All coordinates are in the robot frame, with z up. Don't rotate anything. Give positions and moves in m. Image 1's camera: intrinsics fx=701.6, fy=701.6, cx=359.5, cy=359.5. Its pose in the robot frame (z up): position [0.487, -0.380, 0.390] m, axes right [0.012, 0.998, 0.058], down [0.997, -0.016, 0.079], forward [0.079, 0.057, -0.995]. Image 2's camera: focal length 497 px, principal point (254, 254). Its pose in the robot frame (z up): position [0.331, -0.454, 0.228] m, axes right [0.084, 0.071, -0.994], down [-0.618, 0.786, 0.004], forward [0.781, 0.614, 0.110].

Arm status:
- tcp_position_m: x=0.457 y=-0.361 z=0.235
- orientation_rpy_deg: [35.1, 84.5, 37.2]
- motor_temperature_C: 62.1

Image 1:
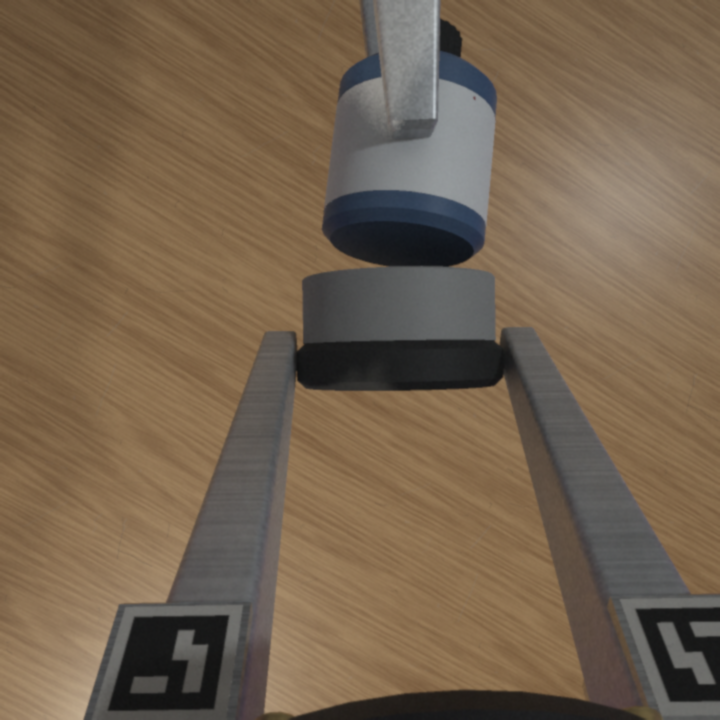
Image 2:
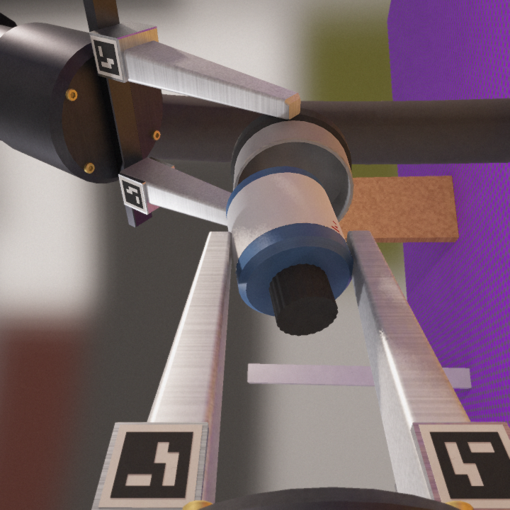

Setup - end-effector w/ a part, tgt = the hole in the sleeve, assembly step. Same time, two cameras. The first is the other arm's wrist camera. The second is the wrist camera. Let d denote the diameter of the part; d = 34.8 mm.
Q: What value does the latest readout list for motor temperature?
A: 62.1 C
